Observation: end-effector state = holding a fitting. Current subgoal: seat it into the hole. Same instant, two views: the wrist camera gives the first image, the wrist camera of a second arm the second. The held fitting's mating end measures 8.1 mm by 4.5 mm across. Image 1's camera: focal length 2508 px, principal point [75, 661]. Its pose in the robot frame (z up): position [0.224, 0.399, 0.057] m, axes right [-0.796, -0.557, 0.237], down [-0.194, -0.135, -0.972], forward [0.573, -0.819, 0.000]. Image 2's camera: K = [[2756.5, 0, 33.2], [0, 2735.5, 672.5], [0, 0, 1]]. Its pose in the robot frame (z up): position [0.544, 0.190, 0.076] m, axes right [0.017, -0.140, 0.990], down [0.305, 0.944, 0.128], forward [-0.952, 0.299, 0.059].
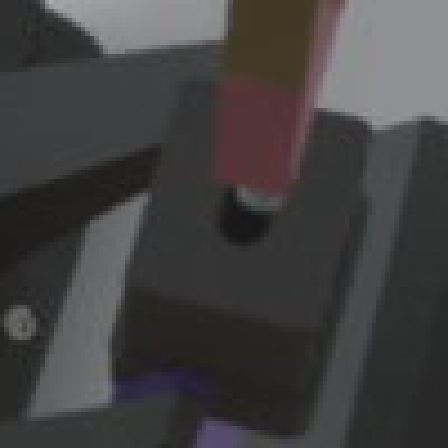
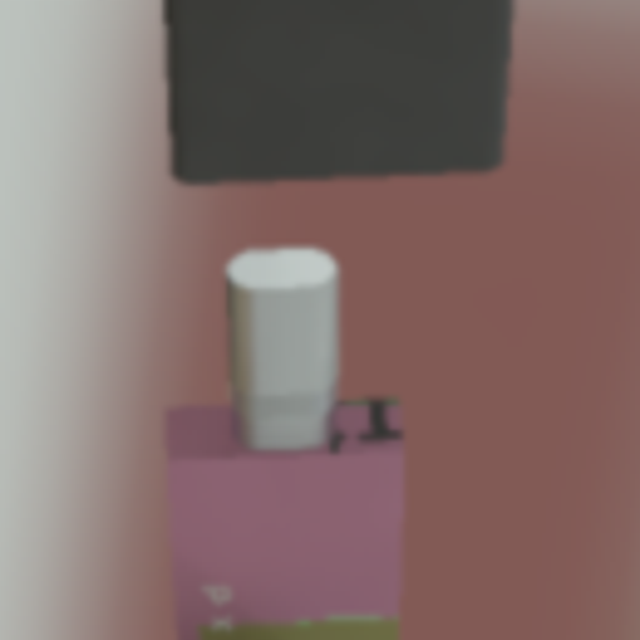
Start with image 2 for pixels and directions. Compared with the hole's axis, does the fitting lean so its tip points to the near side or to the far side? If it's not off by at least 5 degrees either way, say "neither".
neither
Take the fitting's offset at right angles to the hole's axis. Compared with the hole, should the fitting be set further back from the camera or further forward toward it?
Further forward
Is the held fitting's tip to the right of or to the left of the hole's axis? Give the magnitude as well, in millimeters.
3.5 mm left
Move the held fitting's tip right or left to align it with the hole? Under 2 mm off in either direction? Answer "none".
right
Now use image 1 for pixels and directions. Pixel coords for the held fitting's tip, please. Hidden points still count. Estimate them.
[268, 168]
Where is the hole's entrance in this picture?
[249, 202]
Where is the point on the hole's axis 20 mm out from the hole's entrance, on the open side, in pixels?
[260, 109]
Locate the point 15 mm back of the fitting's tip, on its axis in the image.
[279, 92]
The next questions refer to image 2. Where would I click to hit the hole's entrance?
[330, 99]
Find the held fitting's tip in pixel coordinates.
[281, 268]
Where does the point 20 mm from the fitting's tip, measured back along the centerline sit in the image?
[284, 463]
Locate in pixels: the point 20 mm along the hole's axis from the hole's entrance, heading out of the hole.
[329, 320]
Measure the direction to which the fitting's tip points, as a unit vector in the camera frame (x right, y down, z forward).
[-0.08, -0.67, -0.74]
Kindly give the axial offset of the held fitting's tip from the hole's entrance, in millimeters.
16.5
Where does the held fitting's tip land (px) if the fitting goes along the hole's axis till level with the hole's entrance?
[280, 85]
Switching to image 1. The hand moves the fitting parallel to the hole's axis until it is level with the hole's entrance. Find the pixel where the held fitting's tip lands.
[259, 241]
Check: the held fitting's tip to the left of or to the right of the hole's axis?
right
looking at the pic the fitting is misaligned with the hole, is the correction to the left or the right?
to the left
